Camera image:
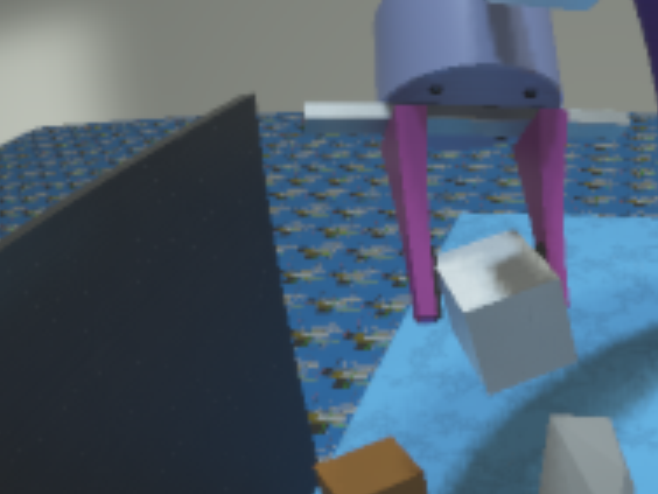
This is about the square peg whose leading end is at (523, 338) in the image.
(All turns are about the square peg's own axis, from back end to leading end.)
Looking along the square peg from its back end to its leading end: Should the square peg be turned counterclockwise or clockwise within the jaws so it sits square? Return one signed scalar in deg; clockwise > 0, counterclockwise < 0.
-18
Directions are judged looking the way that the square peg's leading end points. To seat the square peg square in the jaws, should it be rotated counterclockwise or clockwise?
counterclockwise
